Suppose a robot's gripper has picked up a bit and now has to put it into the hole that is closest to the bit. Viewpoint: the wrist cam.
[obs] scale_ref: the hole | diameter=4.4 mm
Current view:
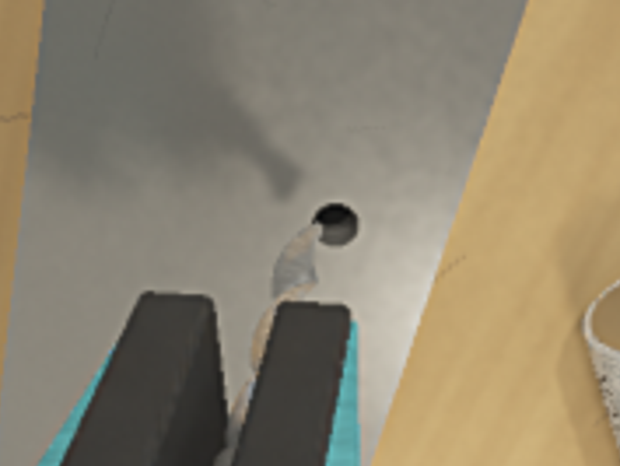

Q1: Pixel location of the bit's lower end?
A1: [307, 238]

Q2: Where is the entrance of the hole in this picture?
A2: [335, 225]

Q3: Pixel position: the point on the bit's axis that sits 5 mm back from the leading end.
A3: [298, 268]

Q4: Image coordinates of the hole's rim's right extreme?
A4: [359, 220]

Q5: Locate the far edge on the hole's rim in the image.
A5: [340, 246]

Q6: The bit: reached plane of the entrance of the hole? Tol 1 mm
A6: No

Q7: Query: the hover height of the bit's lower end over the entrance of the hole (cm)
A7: 0.47 cm

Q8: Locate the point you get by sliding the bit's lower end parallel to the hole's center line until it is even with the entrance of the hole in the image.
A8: [302, 215]

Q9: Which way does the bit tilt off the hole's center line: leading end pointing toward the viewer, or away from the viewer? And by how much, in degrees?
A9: Toward, 2°

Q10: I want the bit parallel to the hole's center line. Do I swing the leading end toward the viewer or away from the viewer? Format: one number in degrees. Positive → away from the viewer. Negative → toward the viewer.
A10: 2

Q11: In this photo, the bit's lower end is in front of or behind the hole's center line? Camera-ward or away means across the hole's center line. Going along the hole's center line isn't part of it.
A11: In front

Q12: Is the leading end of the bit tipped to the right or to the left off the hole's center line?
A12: Right

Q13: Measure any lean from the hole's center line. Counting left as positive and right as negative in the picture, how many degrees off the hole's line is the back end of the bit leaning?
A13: 13°

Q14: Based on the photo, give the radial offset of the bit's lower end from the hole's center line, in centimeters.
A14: 0.32 cm
